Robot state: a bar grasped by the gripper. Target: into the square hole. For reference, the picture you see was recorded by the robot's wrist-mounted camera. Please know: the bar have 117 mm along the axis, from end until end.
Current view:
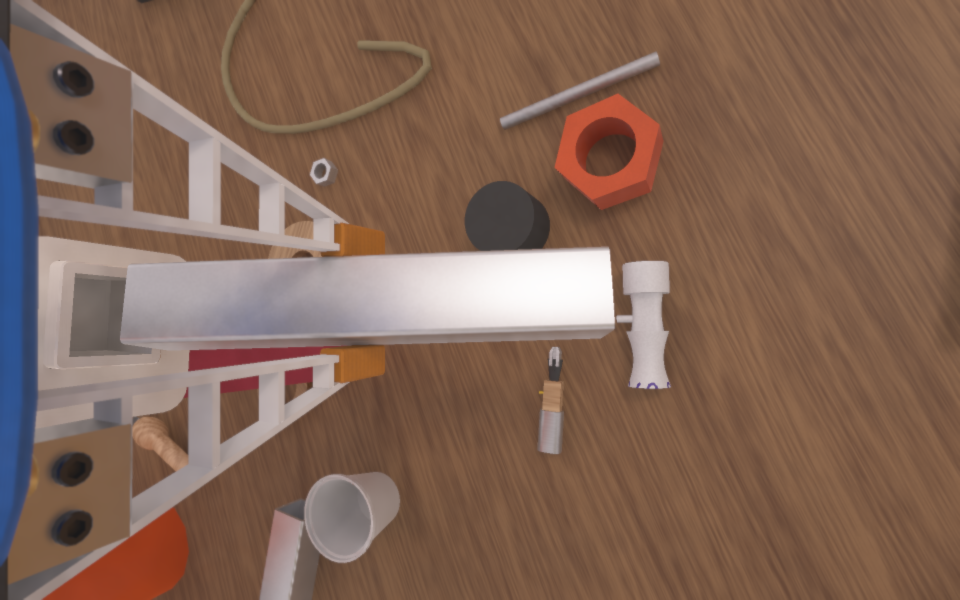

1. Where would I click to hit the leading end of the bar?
(151, 309)
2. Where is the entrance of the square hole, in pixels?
(115, 316)
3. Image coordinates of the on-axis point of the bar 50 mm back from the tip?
(340, 303)
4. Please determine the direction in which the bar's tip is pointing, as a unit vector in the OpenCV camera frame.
[-1.00, 0.03, 0.05]
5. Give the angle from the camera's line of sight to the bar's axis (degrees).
55 degrees
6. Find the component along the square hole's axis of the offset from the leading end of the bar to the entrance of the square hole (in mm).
8.4 mm
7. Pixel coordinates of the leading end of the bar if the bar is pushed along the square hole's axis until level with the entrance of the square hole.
(130, 308)
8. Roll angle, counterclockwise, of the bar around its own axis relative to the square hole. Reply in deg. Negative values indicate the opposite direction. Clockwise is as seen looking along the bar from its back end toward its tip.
-7
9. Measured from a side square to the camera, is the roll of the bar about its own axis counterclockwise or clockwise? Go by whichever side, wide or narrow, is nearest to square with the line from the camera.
clockwise
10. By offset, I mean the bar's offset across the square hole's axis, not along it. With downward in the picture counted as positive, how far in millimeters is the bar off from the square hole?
-2.1 mm
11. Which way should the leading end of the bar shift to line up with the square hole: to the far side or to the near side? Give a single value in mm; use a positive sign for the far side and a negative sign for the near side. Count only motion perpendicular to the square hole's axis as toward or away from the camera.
-3.7
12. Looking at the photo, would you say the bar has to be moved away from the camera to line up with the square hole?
No
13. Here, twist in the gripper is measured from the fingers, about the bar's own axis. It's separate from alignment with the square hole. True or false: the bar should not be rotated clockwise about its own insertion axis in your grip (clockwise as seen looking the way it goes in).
True
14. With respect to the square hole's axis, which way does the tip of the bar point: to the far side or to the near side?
near side
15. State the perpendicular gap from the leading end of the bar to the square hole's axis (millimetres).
4.3 mm
